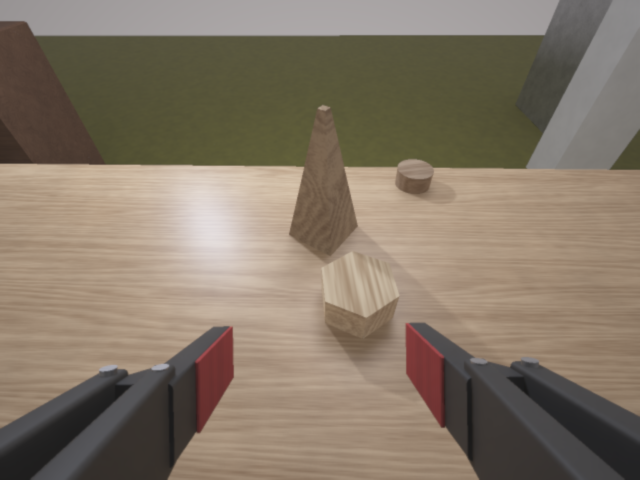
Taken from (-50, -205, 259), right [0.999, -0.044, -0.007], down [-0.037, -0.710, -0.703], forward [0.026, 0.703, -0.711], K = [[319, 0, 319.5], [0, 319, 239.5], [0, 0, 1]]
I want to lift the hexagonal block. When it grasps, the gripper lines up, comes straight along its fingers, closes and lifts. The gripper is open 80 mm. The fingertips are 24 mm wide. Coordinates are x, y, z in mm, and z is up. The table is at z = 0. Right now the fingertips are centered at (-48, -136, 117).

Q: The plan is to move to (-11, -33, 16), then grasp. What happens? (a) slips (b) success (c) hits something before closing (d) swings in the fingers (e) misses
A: b

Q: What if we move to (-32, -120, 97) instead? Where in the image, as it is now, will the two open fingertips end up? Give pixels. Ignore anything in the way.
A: (274, 339) and (421, 336)

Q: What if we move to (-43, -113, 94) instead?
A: (257, 330) and (397, 328)
